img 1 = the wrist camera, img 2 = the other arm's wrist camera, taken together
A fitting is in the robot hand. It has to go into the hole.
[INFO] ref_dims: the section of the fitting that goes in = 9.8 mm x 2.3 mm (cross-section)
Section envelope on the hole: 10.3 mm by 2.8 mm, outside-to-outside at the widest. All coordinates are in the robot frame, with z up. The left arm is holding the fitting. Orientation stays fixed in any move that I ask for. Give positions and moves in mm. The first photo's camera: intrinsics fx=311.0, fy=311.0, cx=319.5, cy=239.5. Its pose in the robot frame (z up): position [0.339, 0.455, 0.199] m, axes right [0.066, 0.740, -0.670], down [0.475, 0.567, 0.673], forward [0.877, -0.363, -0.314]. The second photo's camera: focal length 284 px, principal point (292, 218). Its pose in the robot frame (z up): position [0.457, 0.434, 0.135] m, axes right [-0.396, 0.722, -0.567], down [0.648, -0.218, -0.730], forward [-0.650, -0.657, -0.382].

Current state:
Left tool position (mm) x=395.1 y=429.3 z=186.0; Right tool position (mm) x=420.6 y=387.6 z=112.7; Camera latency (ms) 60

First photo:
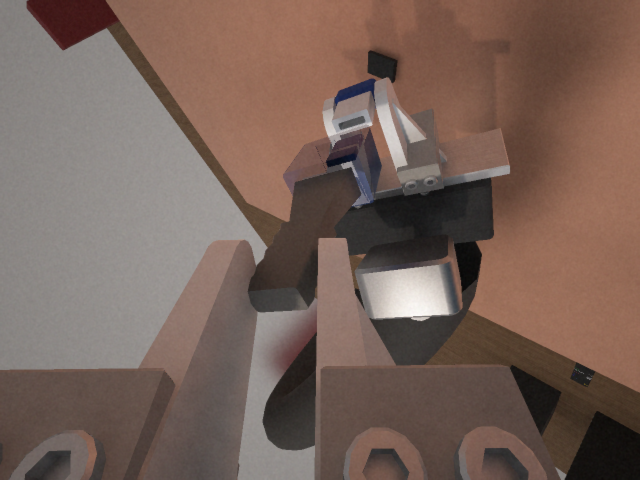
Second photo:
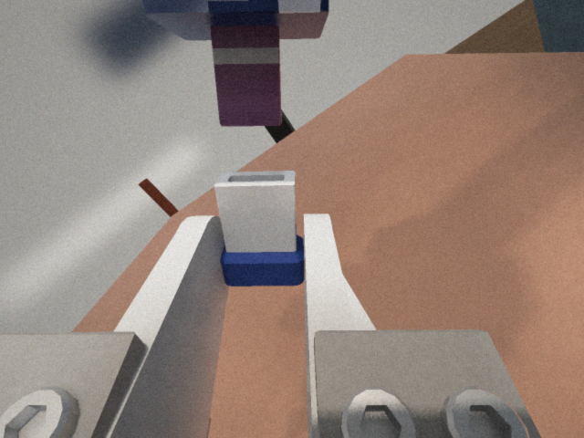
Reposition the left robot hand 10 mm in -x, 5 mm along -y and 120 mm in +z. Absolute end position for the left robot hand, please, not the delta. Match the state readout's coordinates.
x=385.1 y=424.3 z=306.0
